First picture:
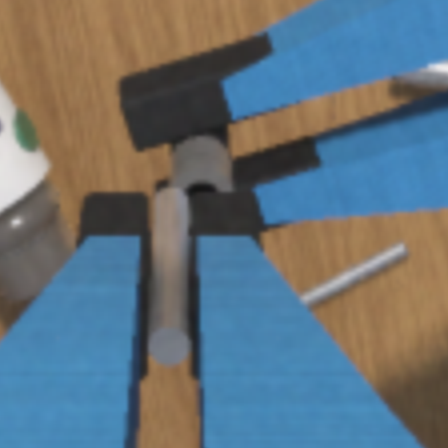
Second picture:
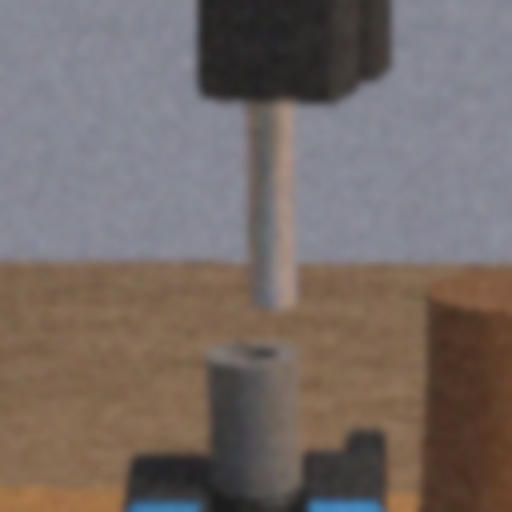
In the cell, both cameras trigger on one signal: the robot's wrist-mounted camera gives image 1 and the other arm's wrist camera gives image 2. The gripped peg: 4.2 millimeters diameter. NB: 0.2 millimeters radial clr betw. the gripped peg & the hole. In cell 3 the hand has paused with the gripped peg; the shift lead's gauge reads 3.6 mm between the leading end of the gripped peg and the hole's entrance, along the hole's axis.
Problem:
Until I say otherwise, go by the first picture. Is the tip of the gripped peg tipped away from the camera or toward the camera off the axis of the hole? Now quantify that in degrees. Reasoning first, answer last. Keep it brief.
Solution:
If it were straight, the gripped peg would be seen about 21° from end-on
It's seen about 21° from end-on
Its back end leans 21 - 21 = 0°
Answer: 0°

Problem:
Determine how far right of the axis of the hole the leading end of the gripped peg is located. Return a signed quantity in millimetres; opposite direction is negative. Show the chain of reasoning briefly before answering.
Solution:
Tip at (171,203), hole at (201,198)
Gap along the axis ≈ 3.6 mm
Pushed straight in, it lands at (171,192)
Its miss has a component of 30.1 px left
Scale that way ≈ 8.19 px/mm
Offset = 30.1 / 8.19 = 3.7 mm
Answer: -3.7

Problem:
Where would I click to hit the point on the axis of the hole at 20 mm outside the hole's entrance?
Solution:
(203,261)

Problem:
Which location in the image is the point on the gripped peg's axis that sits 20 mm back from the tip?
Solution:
(170,268)

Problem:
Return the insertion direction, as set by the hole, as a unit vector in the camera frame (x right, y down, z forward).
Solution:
[0.03, -0.34, 0.94]

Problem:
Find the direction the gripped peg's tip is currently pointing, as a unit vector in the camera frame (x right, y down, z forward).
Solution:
[0.03, -0.34, 0.94]

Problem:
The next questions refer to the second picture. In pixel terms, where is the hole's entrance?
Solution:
(252,353)

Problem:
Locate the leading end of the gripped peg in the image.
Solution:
(272,302)

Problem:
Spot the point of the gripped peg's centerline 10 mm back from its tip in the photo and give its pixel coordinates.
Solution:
(270,189)

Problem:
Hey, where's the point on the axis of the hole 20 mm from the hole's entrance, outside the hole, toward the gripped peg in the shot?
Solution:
(248,121)

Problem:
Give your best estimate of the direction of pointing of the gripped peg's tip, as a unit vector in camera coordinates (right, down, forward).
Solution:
[0.02, 0.96, 0.29]

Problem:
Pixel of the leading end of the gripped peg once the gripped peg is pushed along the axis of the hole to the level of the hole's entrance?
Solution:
(272,343)
